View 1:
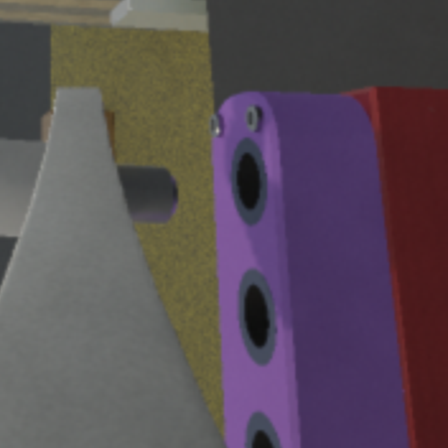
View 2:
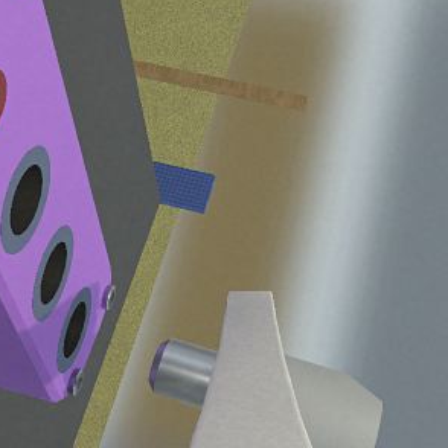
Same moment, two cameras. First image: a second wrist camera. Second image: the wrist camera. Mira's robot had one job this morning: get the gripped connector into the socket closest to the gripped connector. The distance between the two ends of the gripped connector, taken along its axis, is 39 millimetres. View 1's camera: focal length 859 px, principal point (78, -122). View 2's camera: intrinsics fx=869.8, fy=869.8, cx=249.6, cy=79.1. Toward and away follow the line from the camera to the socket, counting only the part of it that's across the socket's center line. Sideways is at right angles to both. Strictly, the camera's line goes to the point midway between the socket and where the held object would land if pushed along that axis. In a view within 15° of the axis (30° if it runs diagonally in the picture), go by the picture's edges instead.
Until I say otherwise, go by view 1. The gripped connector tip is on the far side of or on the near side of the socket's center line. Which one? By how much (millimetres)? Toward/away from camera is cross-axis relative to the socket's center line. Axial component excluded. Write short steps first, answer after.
View 1: tip at (170, 195), socket at (248, 181)
View 2: tip at (155, 363), socket at (74, 329)
Let g be the gap along the axis, d the offset away from view 1's camera, and s the offset downward in view 1
s ≈ 2.7 mm
In view 1 it looks 13.7 mm out along the axis: 0.9 g + 0.43 d = 13.7
In view 2 it looks 2.0 mm across the axis (down is positive): -0.94 d - 0.35 s = 2.0
Solving: g = 16.7 mm, d = -3.1 mm
Answer: Near side, 3.1 mm
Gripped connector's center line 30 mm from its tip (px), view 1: (5, 186)
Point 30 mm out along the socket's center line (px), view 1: (93, 178)
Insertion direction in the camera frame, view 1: [0.97, 0.10, 0.23]
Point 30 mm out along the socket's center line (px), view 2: (235, 371)
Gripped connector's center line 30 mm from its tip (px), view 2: (323, 416)
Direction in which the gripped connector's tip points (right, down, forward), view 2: [-0.96, -0.25, 0.14]
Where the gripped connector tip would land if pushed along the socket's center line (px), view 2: (65, 339)
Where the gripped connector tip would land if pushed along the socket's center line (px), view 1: (256, 196)
